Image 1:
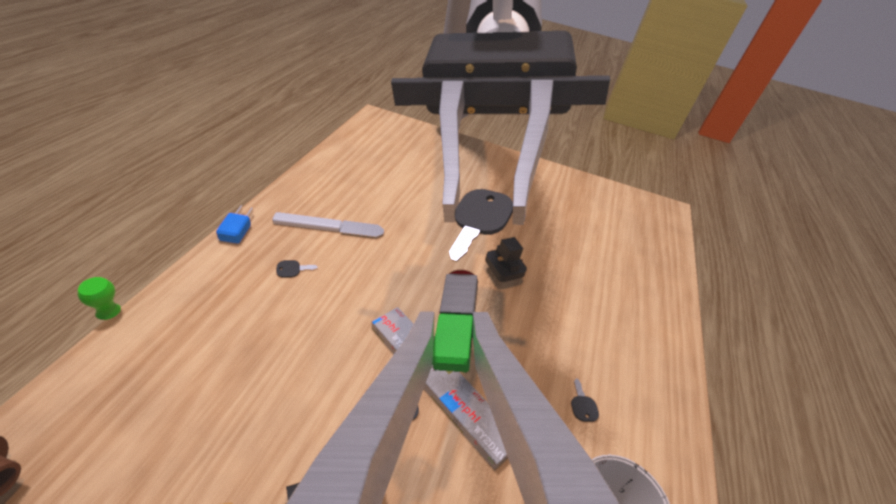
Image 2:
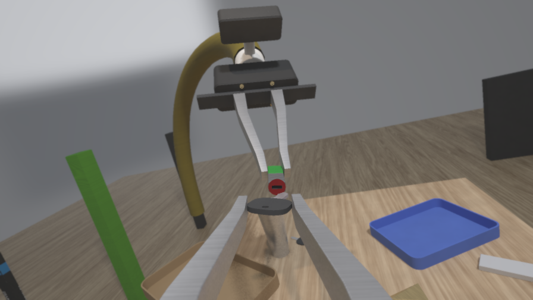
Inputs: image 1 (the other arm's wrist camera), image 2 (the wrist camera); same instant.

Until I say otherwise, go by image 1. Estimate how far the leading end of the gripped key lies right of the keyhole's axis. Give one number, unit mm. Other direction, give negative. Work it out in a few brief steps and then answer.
Tip at [454, 260], keyhole at [462, 281]
Gap along the axis ≈ 12.0 mm
Pushed straight in, it lands at [450, 280]
Its miss has a component of 11.4 px left
Scale that way ≈ 2.51 px/mm
Offset = 11.4 / 2.51 = 4.5 mm
So: -4.5

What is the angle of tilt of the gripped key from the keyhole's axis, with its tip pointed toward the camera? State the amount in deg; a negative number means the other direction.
-14

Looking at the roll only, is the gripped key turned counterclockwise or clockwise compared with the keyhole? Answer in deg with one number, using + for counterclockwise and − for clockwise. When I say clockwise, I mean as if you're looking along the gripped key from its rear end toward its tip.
0

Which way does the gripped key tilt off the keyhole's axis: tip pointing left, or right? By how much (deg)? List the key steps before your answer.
Tip at [454, 260]
30 mm back along its center line: [483, 212]
If it were straight, that would be at [461, 217]
The difference has a component of 20.6 px right
At about 2.17 px/mm, that's 20.6 / 2.17 = 9.5 mm
Its rear end leans asin(9.5 / 30) = 18° that way, so its tip points left
So: Left, 18°
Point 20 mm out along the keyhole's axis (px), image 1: [466, 248]
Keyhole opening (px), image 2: [276, 187]
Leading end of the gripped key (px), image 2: [284, 193]
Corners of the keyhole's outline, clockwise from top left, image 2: [271, 185], [282, 185], [282, 188], [271, 188]
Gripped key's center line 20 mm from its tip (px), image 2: [275, 201]
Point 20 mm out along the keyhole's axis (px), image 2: [278, 198]
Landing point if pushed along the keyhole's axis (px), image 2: [283, 187]

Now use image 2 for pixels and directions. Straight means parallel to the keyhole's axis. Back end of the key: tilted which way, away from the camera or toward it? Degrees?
Toward the camera, 13°

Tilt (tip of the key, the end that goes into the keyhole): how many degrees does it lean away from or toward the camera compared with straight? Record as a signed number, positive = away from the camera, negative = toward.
13°
